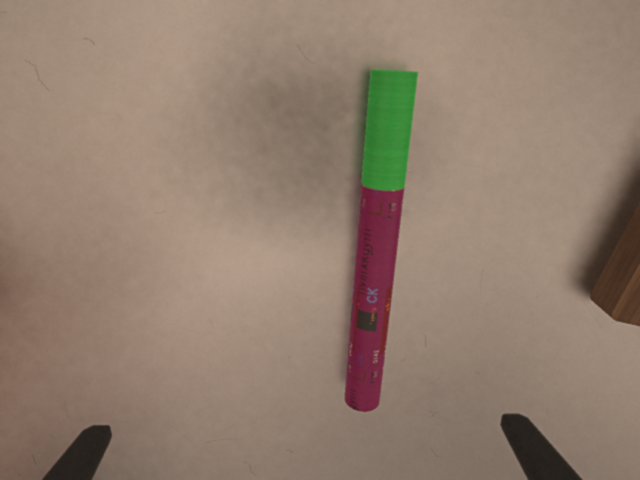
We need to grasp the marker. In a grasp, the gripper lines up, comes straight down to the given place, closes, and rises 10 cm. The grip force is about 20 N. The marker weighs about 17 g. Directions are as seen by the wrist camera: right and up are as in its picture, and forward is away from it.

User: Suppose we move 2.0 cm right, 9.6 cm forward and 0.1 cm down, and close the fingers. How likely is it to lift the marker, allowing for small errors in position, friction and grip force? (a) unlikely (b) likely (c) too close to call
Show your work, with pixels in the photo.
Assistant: Open fingertips: (258, 341) and (462, 337)
Their height above the table: 0.6 cm
Way in: clear.
The fingers overlap it by 1.0 cm from their tips.
Width at the pads: 1.5 cm
Once gripped, the pads press on it about 5° from head-on.
Weight: about 17 g
Center of mass: (375, 257), 4.0 cm horizontally from the middle of where it's gripped
The pads can hold that.
Answer: b
